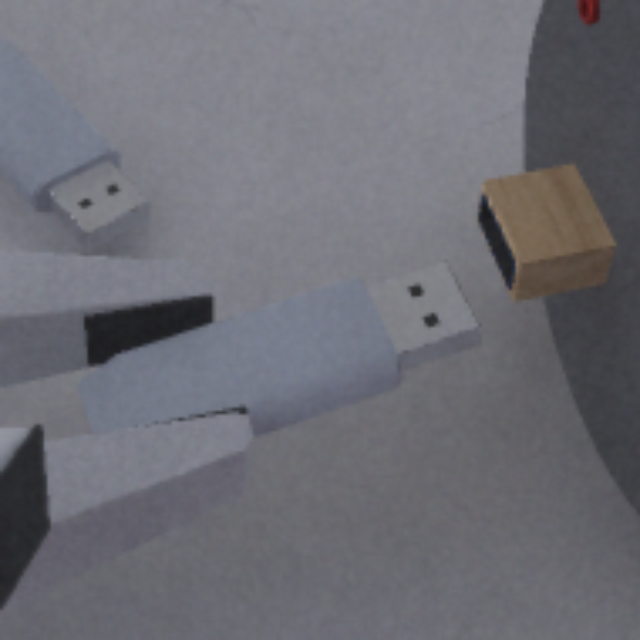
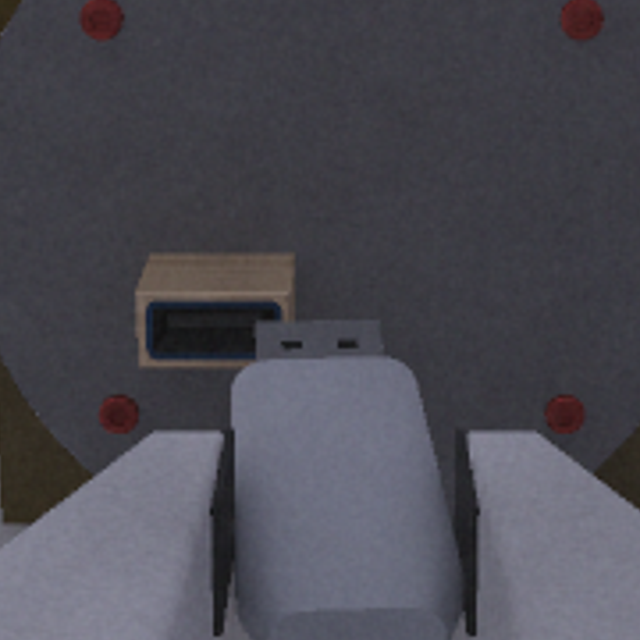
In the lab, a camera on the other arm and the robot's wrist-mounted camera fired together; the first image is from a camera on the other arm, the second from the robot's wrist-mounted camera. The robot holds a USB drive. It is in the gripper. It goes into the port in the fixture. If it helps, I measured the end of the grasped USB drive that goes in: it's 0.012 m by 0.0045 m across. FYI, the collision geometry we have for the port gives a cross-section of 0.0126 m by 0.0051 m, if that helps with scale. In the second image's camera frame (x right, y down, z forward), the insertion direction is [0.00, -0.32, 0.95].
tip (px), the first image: x=463, y=302
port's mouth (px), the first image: x=496, y=241
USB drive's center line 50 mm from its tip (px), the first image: x=102, y=424
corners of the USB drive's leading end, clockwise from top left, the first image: x=446, y=259, x=480, y=325, x=480, y=345, x=446, y=279
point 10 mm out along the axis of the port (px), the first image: x=429, y=254
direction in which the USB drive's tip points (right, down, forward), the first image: [0.93, -0.32, 0.21]
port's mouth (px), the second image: x=214, y=330
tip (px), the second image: x=316, y=340
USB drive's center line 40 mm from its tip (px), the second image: x=345, y=559
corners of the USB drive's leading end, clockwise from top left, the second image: x=254, y=321, x=378, y=318, x=377, y=359, x=255, y=363
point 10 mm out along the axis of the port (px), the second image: x=206, y=363
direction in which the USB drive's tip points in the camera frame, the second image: [-0.07, -0.42, 0.91]
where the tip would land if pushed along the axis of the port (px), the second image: x=317, y=313
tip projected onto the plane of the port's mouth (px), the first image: x=524, y=289
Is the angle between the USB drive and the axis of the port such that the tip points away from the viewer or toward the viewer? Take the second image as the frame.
toward
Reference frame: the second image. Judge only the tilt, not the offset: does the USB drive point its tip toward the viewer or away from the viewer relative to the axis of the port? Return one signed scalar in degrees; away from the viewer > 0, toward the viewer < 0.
-5.5
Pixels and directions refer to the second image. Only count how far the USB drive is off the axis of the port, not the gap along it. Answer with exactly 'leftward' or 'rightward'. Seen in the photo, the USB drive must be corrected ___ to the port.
leftward
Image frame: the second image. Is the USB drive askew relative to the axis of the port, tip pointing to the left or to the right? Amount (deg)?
left, 4.9°
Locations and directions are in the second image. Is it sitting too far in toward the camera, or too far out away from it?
Too far in toward the camera
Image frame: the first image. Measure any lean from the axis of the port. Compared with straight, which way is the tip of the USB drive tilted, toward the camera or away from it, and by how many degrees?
Toward the camera, 2.4°
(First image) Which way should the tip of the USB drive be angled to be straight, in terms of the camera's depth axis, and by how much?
Away from the camera, 2.4°
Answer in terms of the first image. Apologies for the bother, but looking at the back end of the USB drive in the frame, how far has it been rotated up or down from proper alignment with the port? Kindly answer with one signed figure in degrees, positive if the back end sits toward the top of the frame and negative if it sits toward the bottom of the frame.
-7.0°
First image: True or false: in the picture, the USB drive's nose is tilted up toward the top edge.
True
